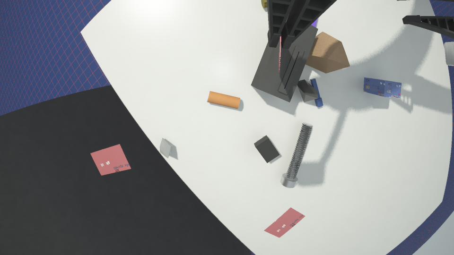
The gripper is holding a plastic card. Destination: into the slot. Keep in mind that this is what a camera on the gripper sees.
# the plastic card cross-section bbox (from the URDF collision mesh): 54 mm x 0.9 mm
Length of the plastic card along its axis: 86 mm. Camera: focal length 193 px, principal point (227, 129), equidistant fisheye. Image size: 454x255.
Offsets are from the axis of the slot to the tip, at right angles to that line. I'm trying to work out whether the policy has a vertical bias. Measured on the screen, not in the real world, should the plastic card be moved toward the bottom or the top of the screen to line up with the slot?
Bottom
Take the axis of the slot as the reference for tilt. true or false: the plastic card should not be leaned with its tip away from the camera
true
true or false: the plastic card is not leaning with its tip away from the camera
false
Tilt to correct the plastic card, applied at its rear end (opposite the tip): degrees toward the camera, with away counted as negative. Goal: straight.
-15°
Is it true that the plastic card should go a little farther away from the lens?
Yes
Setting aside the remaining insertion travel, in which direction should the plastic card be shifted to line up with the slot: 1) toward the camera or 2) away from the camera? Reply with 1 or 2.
2
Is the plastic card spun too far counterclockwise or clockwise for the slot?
Counterclockwise
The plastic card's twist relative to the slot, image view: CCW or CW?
CCW
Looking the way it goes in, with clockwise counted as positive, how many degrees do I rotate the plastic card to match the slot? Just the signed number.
+19
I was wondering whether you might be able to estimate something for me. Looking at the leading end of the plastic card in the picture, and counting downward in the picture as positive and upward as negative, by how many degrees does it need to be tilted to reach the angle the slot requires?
-8°
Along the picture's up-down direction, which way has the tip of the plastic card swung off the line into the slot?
Downward
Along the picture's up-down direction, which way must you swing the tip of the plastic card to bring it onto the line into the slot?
Upward
